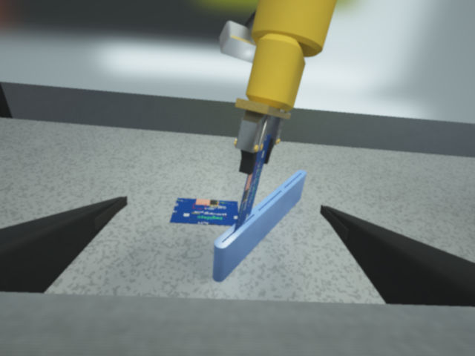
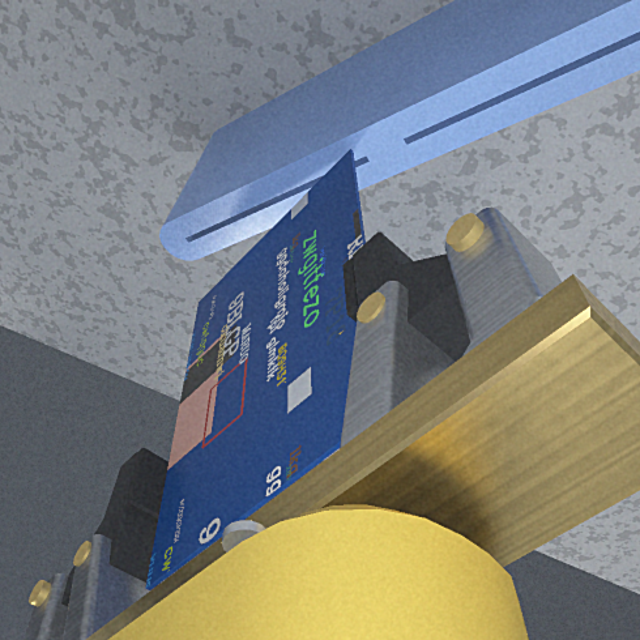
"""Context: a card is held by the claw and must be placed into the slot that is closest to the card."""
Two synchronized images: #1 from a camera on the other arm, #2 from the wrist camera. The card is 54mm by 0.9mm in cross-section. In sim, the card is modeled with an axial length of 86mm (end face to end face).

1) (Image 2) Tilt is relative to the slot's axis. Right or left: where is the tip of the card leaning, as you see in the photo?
left
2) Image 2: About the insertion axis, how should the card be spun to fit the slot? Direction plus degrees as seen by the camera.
CW 15°
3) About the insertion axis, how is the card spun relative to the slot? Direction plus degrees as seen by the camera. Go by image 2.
CCW 15°
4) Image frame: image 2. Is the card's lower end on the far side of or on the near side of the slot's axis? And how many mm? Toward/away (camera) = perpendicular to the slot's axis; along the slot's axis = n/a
1.8 mm to the far side
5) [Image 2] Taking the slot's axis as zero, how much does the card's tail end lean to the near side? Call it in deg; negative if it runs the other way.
14
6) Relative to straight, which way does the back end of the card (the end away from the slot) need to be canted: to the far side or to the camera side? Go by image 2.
Far side
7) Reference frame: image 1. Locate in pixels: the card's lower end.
[242, 222]
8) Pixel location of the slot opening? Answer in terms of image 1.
[239, 227]
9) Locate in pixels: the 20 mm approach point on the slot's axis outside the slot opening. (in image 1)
[241, 210]
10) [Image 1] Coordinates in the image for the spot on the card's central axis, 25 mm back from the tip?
[248, 198]
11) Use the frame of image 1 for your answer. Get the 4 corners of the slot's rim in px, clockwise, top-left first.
[222, 241], [253, 214], [254, 215], [223, 242]
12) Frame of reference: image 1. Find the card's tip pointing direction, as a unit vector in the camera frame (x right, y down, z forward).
[-0.22, 0.94, 0.26]
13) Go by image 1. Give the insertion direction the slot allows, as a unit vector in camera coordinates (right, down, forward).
[-0.08, 0.87, 0.49]
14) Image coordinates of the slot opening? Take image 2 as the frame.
[269, 202]
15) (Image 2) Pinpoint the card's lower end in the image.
[270, 231]
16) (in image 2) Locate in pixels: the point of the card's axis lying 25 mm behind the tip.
[266, 288]
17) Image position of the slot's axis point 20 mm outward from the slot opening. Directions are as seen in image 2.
[248, 255]
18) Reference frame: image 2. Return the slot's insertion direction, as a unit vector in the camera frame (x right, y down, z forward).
[0.22, -0.75, 0.63]
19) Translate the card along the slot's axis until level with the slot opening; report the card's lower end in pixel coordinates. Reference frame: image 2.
[277, 212]
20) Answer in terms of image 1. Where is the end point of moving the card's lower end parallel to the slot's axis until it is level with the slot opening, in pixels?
[242, 228]
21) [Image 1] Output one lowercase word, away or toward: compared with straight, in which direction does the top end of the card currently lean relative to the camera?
away
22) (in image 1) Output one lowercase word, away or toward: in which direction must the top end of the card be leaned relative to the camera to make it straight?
toward
